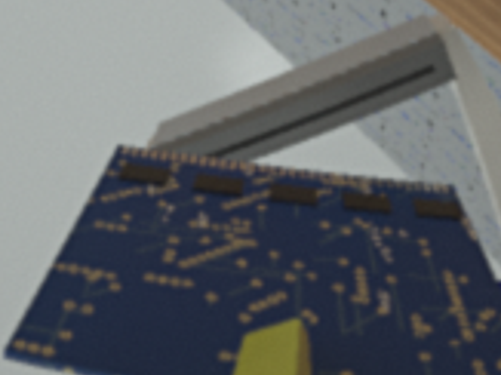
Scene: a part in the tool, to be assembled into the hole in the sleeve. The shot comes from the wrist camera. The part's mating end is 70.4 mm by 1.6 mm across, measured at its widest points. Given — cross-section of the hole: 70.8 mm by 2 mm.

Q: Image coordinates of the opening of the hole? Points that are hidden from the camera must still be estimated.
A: (297, 123)

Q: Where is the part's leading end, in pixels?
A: (287, 170)

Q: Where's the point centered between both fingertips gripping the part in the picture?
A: (288, 353)

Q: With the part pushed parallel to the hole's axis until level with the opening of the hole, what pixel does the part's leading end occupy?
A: (287, 115)

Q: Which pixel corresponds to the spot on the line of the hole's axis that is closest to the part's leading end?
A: (299, 179)

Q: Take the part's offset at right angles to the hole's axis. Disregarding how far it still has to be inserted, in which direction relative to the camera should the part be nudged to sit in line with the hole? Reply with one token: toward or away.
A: away

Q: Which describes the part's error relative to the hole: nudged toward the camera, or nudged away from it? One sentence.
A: It's nudged toward the camera.

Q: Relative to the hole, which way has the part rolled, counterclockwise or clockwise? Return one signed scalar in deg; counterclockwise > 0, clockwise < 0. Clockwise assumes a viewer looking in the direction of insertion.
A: -31

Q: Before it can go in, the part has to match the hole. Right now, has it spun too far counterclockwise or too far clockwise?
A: clockwise

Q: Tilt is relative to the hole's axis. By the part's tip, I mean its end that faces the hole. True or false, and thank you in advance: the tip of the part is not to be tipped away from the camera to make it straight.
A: True

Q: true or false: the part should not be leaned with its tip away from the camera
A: true

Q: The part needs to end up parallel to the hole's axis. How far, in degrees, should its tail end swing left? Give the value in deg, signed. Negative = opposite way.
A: 0
